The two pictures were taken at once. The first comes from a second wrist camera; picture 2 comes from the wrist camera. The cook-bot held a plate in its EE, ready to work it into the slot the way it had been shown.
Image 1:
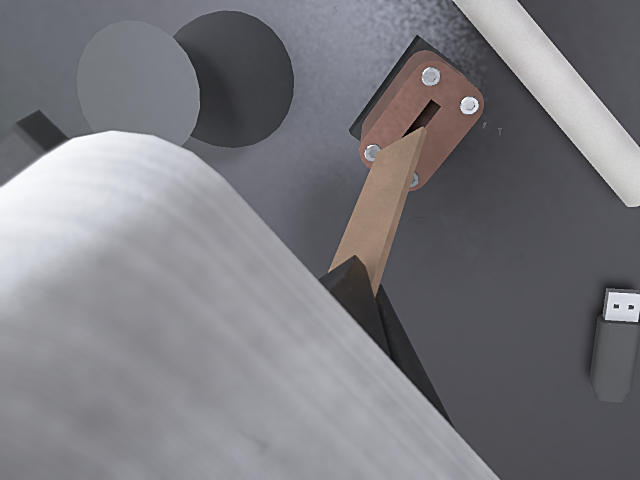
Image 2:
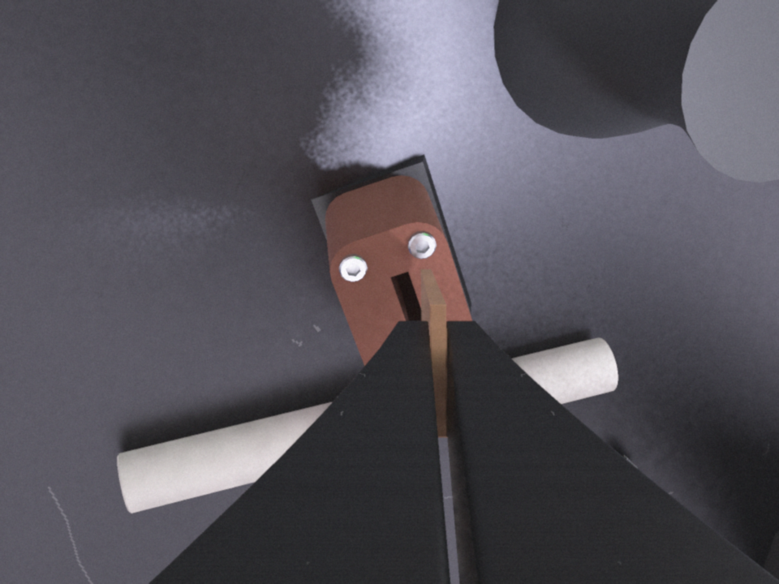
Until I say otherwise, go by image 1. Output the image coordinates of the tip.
(401, 141)

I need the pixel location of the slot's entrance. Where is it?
(417, 127)

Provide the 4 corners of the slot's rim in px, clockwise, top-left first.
(431, 99), (441, 106), (403, 154), (393, 147)

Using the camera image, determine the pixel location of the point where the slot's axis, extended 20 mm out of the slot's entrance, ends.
(421, 142)

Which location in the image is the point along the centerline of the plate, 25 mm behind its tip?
(385, 186)

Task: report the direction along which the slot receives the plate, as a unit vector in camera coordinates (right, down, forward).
[0.09, -0.41, 0.91]

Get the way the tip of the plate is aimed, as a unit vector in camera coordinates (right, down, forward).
[0.29, -0.65, 0.71]

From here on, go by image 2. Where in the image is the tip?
(426, 311)

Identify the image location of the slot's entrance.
(412, 312)

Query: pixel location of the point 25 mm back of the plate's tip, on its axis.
(429, 325)

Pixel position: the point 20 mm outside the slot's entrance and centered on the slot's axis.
(423, 355)

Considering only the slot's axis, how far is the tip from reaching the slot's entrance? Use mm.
11.1 mm

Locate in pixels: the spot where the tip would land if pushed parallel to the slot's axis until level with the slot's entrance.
(420, 289)

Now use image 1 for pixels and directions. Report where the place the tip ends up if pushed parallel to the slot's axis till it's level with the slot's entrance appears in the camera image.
(400, 133)

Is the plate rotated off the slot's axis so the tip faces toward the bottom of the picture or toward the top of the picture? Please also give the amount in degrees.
17 degrees up

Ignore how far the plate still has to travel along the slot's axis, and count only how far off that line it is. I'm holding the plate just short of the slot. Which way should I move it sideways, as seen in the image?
Right.

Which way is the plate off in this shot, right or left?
It's off to the left.

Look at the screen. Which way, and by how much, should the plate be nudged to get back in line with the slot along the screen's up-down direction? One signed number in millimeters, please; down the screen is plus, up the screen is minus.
-2.2 mm

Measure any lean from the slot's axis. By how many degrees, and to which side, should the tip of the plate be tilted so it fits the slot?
12° to the left

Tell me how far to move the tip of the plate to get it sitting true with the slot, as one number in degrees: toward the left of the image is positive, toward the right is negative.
12°

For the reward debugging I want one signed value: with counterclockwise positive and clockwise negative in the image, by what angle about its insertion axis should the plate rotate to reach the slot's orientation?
18°
